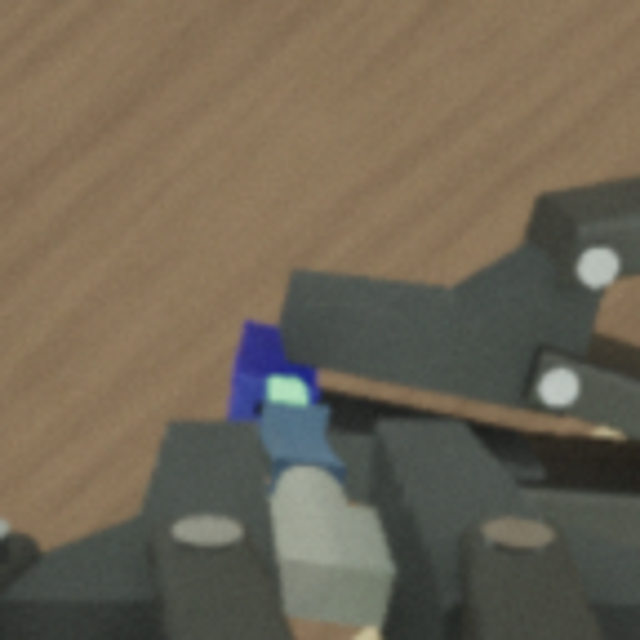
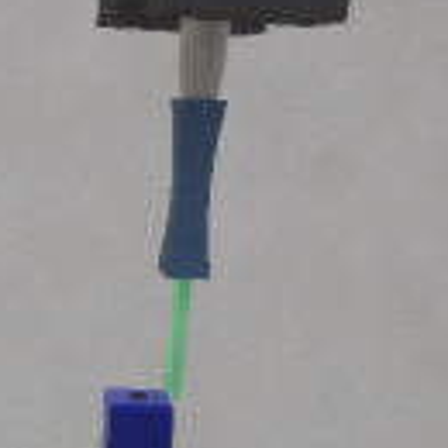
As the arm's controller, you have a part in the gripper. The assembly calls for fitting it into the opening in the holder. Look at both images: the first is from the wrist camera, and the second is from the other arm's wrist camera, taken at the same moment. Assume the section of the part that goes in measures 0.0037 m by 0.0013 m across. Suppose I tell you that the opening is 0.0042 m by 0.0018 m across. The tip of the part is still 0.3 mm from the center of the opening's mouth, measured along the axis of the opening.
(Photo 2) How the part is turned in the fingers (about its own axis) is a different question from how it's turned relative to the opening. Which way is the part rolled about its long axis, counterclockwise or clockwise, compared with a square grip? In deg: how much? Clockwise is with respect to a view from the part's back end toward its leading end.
Unclear from this view: probably between 33° clockwise and 0°. I'd look again from closer, or from another side.
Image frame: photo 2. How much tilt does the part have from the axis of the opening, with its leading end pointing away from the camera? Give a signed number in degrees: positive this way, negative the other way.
3
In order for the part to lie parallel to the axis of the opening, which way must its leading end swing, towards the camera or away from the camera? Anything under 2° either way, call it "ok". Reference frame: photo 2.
Towards
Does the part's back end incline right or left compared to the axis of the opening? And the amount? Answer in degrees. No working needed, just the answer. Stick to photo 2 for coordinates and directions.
Right, 2°
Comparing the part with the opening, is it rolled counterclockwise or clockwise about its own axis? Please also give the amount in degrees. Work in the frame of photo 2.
Can't tell exactly from this view: probably between 10° clockwise and 23° counterclockwise. A closer look or another angle would help.
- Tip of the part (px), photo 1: x=284, y=384
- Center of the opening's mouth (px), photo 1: x=272, y=411
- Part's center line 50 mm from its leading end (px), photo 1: x=326, y=573
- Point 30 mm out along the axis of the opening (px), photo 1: x=270, y=515
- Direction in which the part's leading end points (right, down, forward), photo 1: [0.00, -0.32, 0.95]
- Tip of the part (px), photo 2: x=171, y=395
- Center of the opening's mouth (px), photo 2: x=138, y=396
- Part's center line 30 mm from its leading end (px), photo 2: x=198, y=106
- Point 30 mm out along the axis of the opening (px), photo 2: x=152, y=109
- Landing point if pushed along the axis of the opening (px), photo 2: x=171, y=397
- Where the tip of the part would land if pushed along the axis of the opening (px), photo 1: x=284, y=383
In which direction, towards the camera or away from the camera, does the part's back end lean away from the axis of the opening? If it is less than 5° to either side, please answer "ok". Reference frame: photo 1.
ok
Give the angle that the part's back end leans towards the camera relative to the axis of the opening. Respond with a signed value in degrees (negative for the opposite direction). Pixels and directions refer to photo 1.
1
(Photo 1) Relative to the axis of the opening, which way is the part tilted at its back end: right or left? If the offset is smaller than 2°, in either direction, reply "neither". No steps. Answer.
Right
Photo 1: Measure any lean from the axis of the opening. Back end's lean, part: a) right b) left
a
